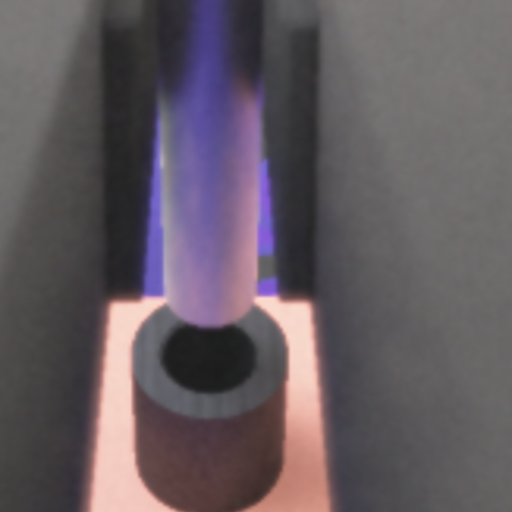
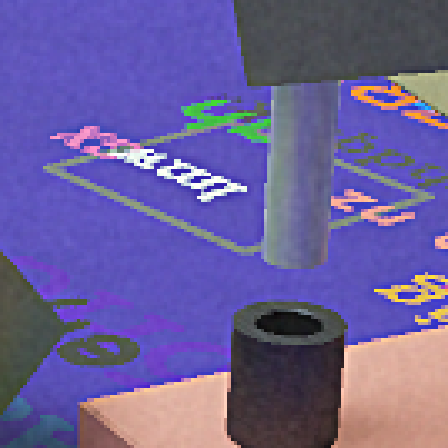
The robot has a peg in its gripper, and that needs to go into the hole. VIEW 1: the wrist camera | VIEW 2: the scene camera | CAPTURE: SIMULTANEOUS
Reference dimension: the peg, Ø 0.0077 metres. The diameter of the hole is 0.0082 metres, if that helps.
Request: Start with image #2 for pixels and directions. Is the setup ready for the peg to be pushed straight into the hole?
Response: Yes. It's lined up and straight, so push it straight in.
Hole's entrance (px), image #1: [209, 353]
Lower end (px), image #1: [210, 290]
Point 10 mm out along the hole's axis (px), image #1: [210, 277]
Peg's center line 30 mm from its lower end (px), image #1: [210, 20]
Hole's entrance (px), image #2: [289, 322]
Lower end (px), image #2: [294, 257]
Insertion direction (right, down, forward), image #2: [-0.04, 0.88, 0.48]
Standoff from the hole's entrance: 8.4 mm
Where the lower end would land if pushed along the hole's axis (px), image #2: [289, 322]
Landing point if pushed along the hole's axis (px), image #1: [210, 353]

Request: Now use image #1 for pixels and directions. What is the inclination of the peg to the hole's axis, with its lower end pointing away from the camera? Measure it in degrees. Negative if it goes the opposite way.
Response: 0
